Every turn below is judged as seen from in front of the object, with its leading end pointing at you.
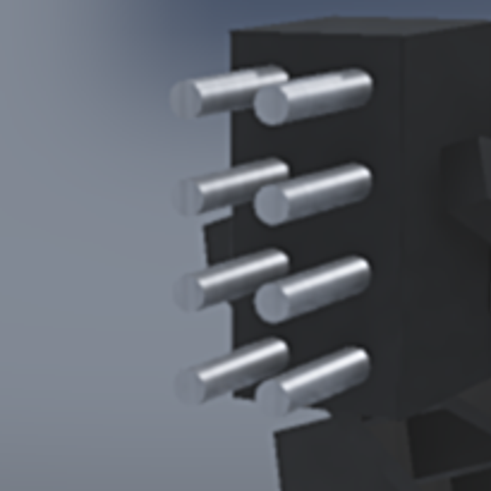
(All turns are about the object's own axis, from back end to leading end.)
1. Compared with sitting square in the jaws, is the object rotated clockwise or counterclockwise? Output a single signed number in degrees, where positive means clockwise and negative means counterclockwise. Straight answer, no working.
20

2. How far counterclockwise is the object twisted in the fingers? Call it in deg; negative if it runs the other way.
-20
